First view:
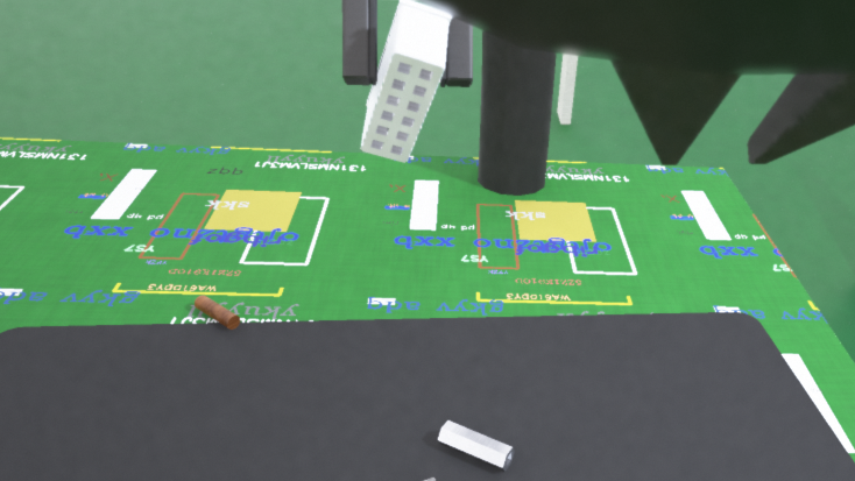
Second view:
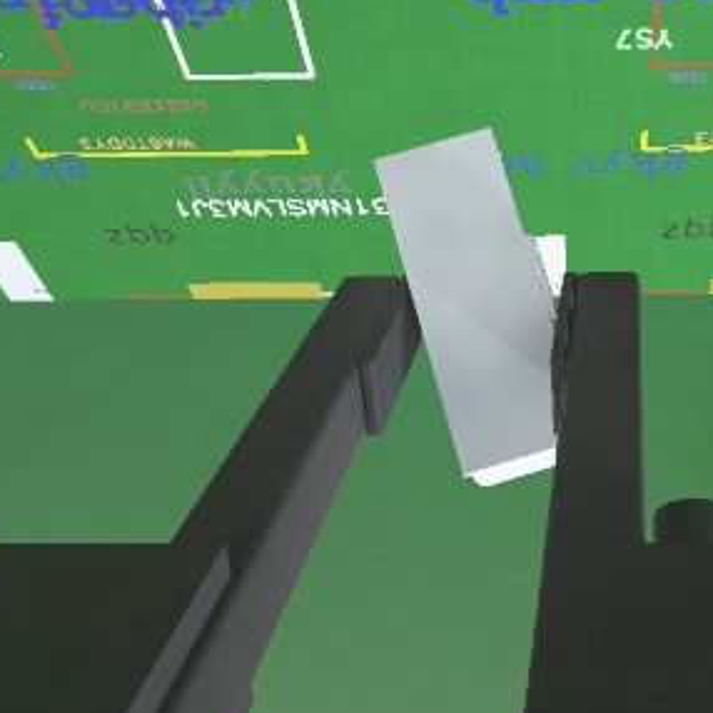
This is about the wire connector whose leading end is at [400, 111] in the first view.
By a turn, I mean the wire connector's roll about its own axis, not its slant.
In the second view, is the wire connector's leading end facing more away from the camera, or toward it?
Away

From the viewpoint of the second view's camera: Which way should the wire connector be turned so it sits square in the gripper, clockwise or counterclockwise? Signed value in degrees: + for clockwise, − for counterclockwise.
+17

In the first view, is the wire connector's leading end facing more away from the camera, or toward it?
Toward

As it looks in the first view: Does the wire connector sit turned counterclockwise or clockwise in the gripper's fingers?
Clockwise

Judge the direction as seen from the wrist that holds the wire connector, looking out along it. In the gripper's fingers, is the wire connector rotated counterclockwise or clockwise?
Counterclockwise
